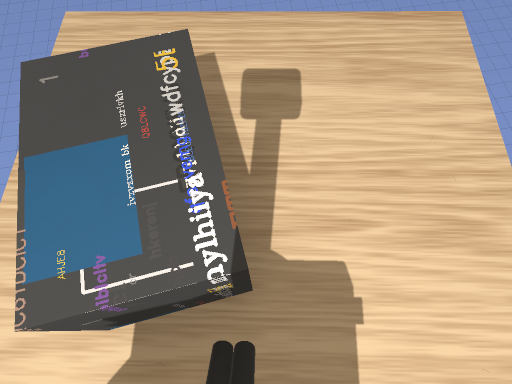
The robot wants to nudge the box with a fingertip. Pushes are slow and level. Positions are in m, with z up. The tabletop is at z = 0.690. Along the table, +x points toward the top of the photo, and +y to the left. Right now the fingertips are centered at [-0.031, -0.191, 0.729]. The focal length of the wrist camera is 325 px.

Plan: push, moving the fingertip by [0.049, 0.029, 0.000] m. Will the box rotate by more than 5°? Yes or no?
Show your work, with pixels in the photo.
The push goes from [233, 351] to [169, 225].
In the photo, it goes mostly up.
The center of mass is at [146, 186]. Projected to the push's height, it's at [142, 181].
The push's line passes through the center of mass.
Pushing up, through the center of mass, slides it with almost no turn.
Answer: No
